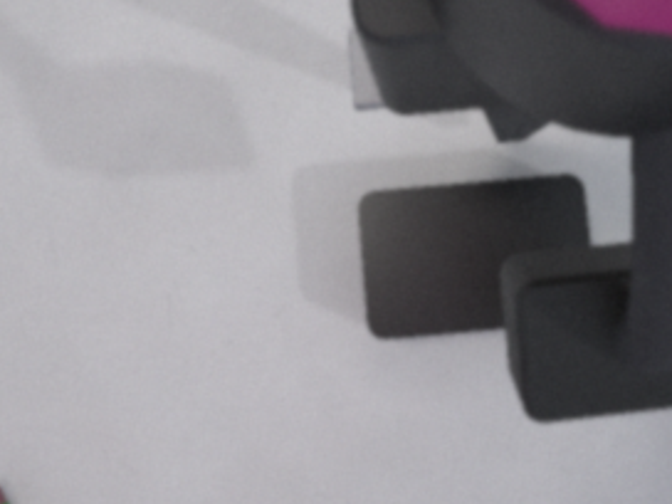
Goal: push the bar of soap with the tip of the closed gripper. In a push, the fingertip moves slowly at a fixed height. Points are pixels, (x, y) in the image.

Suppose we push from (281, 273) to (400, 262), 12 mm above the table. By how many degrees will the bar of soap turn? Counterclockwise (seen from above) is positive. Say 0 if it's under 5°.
0
